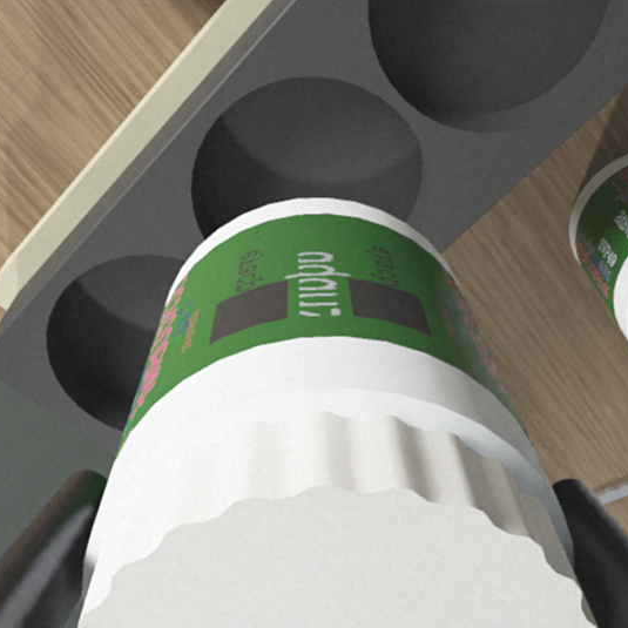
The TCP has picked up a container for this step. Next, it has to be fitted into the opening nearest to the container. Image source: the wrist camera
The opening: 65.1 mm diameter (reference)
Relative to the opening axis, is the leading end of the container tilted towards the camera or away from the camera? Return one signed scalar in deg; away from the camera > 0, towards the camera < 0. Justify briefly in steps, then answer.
If it were straight, the container would be seen about 32° from end-on
It's seen about 27° from end-on
Its rear end leans 32 - 27 = 5° towards the camera, so its leading end points away from the camera
Final answer: 5
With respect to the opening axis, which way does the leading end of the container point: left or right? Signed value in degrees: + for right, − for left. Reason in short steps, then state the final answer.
Leading end at (315, 339)
50 mm back along its center line: (325, 513)
If it were straight, that would be at (319, 538)
The difference has a component of 6.5 px right
At about 7.57 px/mm, that's 6.5 / 7.57 = 0.9 mm
Its rear end leans asin(0.9 / 50) = 1° that way, so its leading end points left
Final answer: -1
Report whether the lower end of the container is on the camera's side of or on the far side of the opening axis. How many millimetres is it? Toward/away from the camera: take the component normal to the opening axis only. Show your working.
Leading end at (315, 339), opening at (310, 196)
Gap along the axis ≈ 81.3 mm
Pushed straight in, it lands at (312, 180)
Its miss has a component of 15.3 px towards the camera
Scale that way ≈ 3.46 px/mm
Offset = 15.3 / 3.46 = 4.4 mm
Final answer: 4.4 mm to the camera's side
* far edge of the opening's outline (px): (312, 300)
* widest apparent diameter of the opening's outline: 238 px
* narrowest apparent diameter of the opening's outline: 222 px
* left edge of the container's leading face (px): (175, 343)
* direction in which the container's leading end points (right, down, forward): [-0.03, -0.41, 0.91]
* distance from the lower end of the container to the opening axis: 4.5 mm
